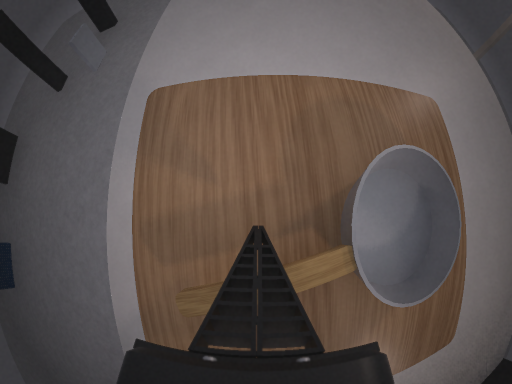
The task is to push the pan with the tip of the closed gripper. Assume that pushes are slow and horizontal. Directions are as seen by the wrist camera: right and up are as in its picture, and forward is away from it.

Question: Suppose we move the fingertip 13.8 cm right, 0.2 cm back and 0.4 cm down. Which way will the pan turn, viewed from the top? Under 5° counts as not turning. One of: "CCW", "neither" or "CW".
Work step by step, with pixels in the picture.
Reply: The push goes from (258, 231) to (407, 228).
In the picture, it goes mostly right.
The center of mass is at (394, 229). Projected to the push's height, it's at (408, 229).
The push's line passes through the center of mass.
Pushing right, through the center of mass, slides it with almost no turn.
Answer: neither

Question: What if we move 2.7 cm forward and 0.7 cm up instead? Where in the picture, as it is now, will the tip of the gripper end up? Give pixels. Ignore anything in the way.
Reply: (257, 218)

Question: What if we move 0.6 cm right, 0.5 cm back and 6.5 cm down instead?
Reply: (265, 309)

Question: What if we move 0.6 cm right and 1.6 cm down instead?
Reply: (266, 251)

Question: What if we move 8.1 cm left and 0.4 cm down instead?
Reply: (157, 233)
